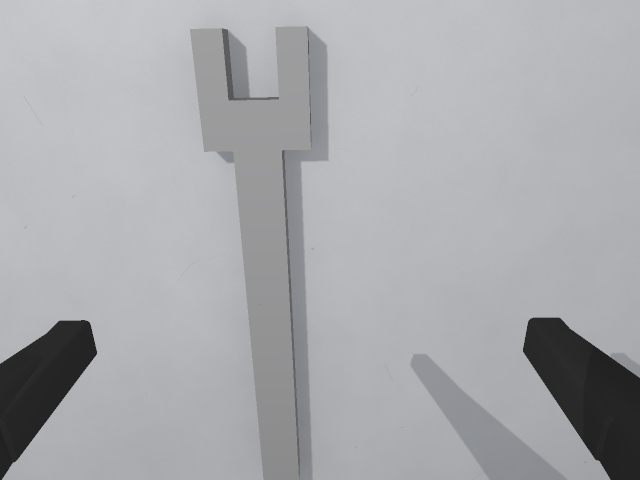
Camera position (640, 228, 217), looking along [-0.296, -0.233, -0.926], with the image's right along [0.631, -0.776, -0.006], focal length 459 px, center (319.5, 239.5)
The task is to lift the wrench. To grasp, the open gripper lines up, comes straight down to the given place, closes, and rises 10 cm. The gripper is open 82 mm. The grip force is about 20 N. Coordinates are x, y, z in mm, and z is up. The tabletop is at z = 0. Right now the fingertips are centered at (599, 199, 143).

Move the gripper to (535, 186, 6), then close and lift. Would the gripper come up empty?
No.

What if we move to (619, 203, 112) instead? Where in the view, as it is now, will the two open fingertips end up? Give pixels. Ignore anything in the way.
(176, 199) and (522, 196)

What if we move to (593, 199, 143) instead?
(78, 358) and (499, 356)
